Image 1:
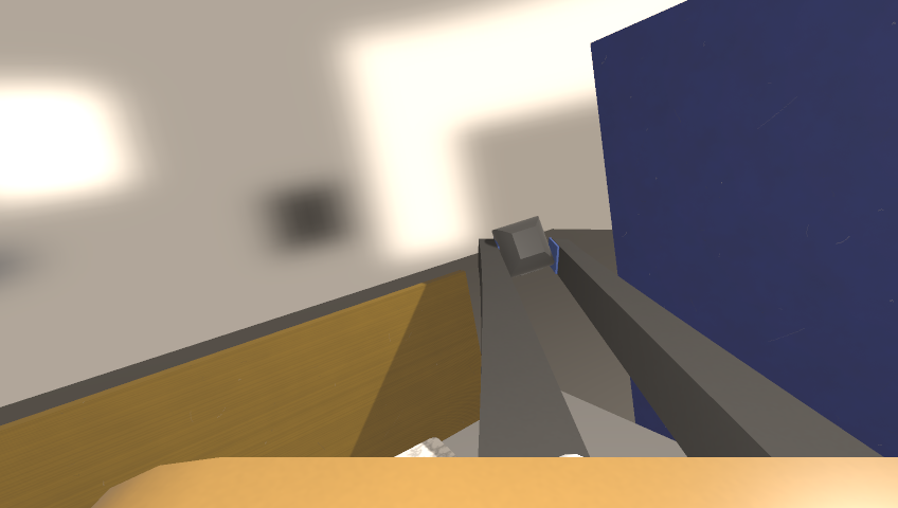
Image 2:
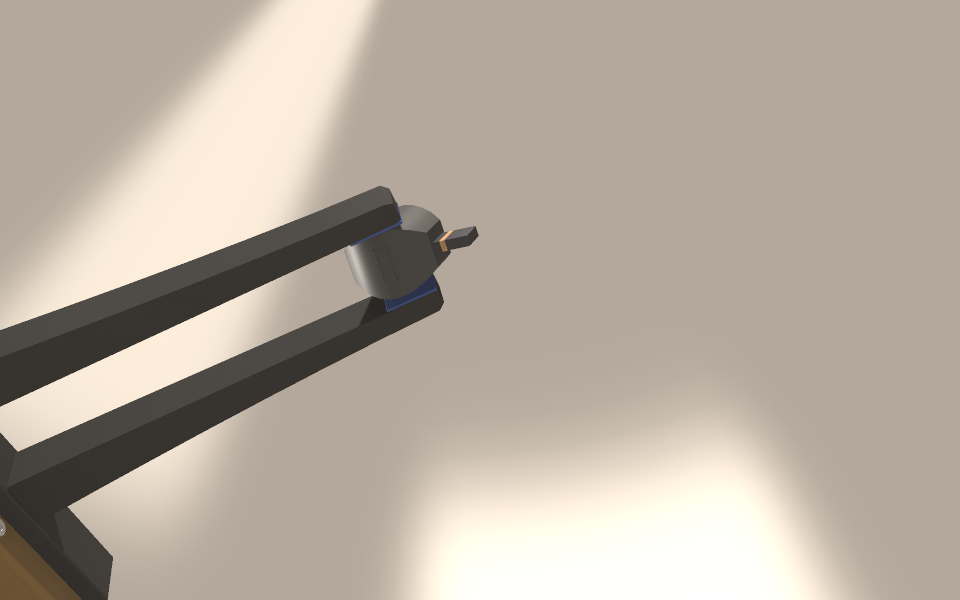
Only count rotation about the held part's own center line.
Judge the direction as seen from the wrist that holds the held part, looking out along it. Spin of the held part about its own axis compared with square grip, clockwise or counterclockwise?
Counterclockwise
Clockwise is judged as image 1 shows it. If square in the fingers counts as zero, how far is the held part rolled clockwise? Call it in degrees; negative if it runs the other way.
-17.7
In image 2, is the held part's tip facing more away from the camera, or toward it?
Toward
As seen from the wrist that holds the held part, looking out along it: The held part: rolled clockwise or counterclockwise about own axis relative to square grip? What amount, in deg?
Counterclockwise, 17.7 deg
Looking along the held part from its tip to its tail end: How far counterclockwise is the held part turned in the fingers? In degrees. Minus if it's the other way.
-17.7
